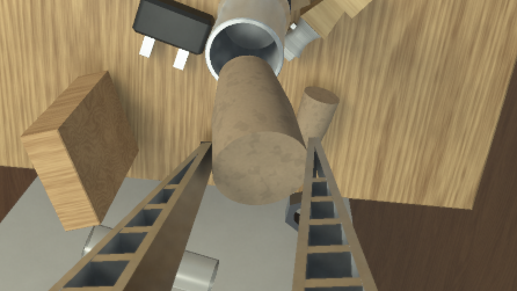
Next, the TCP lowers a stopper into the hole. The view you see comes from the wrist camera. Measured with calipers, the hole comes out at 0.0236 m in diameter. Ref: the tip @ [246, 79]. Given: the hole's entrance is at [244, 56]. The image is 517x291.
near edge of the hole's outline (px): [251, 23]
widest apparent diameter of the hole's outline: 70 px
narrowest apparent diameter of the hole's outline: 65 px
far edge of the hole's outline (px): [237, 87]
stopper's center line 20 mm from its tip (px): [253, 118]
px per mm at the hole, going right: 3.0
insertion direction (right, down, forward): [-0.02, -0.40, 0.92]
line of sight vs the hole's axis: 20.6 deg
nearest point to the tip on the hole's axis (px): [239, 78]
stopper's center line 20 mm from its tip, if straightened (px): [240, 107]
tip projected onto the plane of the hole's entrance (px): [251, 57]
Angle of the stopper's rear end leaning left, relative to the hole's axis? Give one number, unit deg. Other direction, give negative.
-11.6
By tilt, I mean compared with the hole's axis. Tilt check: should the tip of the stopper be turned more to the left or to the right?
right
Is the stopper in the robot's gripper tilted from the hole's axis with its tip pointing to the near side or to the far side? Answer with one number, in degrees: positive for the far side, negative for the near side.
-8.5
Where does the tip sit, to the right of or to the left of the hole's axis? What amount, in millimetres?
2.3 mm right
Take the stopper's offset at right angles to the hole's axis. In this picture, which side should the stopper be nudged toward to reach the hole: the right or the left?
It should be nudged toward the left.
